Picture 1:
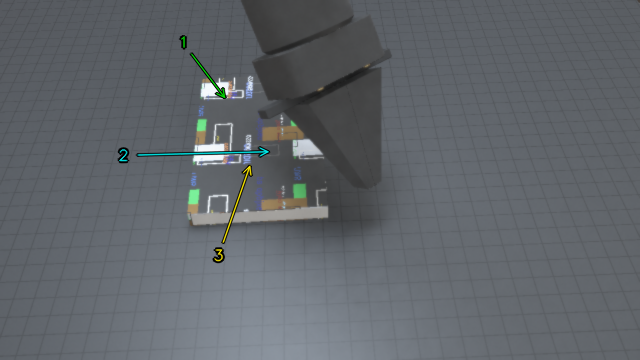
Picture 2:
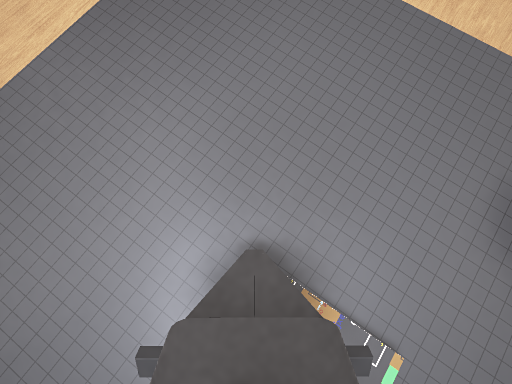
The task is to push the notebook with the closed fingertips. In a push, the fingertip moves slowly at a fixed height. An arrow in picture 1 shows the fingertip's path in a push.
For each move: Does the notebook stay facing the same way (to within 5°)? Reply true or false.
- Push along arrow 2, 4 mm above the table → false
